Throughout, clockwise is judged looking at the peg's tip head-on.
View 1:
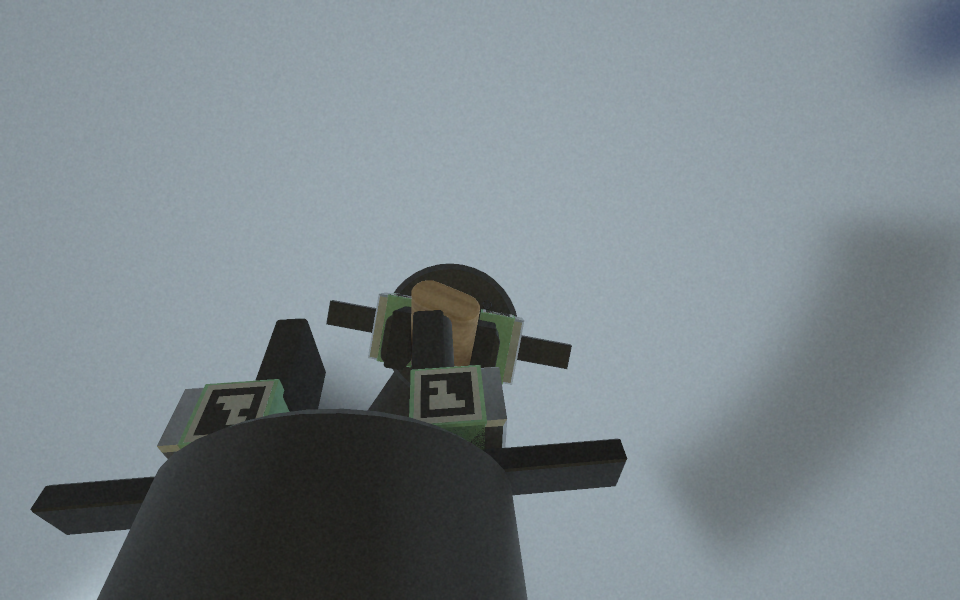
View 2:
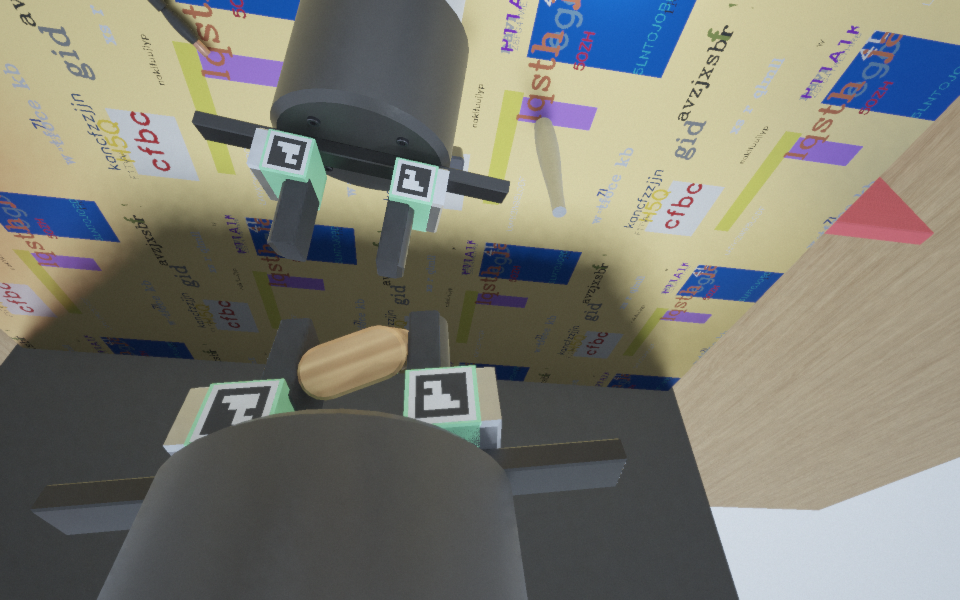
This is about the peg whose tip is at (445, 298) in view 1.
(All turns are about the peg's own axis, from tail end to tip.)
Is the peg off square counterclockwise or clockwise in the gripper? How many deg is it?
Clockwise, 16.1°
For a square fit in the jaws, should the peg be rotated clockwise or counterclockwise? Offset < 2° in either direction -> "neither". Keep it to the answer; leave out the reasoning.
Counterclockwise
